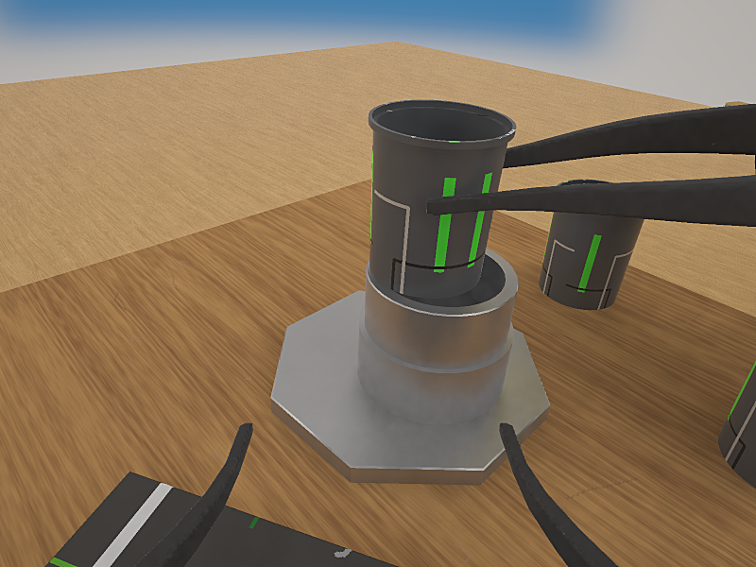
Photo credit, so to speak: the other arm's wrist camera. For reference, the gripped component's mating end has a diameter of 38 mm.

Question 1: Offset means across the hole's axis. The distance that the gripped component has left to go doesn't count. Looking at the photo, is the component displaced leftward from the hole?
Yes
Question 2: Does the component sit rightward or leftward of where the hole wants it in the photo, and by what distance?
Leftward, 5.9 mm
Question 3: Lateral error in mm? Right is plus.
-5.9 mm
